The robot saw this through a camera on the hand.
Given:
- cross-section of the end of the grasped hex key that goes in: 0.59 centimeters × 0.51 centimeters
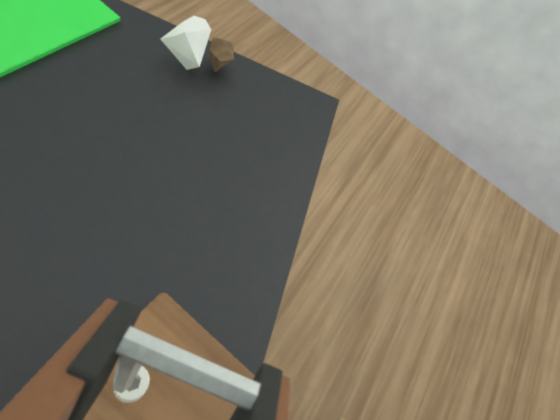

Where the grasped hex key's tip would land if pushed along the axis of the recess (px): [120, 389]
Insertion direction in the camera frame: [-0.37, 0.52, 0.77]
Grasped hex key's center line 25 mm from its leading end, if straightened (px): [124, 371]
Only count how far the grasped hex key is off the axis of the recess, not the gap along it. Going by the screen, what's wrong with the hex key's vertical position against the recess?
It's low
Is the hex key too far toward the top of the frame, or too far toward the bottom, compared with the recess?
Too far toward the bottom
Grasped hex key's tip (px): [121, 383]
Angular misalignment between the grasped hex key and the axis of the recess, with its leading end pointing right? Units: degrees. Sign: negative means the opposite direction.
-1
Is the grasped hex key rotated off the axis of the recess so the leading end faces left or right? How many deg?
Left, 1°
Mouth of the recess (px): [132, 382]
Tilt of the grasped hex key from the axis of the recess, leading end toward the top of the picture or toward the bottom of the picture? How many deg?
Up, 2°
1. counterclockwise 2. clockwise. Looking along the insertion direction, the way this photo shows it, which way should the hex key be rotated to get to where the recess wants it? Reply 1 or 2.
2
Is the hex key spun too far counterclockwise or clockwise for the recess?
Counterclockwise
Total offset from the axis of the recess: 4.2 mm
